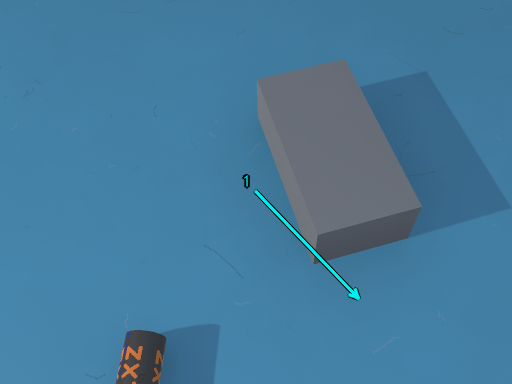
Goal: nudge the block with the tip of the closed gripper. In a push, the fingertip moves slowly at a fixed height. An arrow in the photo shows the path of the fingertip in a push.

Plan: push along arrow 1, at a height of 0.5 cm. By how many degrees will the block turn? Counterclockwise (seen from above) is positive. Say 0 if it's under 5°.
6
